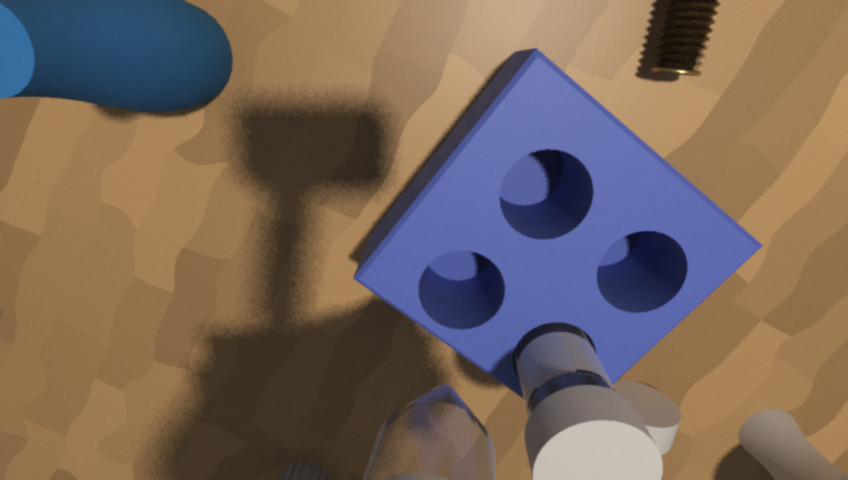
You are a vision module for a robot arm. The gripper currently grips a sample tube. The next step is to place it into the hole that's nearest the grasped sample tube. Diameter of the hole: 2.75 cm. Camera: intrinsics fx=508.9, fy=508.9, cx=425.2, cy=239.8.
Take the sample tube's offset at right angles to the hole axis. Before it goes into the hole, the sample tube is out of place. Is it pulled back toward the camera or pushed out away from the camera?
Pushed out
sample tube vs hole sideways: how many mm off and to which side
6.1 mm, left
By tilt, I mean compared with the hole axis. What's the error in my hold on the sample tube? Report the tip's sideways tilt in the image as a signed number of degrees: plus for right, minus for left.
5°
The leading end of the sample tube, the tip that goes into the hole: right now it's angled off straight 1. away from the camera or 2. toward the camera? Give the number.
1
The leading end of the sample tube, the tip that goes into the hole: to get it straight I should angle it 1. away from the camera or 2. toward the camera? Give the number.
2
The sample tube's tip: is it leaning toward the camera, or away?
away
